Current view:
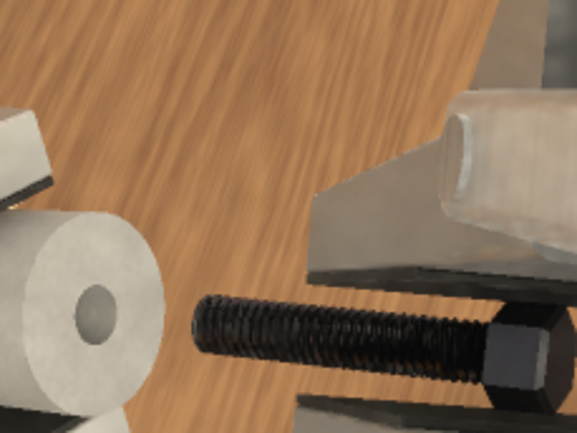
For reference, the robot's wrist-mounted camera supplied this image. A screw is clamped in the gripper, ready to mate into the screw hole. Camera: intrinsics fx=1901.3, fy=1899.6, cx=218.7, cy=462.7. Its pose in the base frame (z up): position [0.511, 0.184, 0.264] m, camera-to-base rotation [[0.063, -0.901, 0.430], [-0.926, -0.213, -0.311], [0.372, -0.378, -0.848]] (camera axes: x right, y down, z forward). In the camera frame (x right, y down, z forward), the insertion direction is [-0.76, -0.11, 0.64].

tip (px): [205, 323]
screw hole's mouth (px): [96, 315]
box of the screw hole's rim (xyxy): [74, 284, 117, 345]
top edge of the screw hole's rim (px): [98, 284]
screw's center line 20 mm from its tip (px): [432, 347]
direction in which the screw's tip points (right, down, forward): [-0.87, -0.13, 0.47]
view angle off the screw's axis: 61°
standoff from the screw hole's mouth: 12.3 mm
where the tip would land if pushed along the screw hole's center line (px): [96, 314]
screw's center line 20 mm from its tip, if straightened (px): [408, 340]
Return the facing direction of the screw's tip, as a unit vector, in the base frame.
[0.26, 0.69, -0.67]
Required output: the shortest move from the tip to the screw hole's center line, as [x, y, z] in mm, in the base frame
[-0.1, 0.0, 0.0]
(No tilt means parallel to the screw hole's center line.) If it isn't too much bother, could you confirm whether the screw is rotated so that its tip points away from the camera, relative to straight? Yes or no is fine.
No
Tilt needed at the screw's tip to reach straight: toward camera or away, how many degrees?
Away, 12°
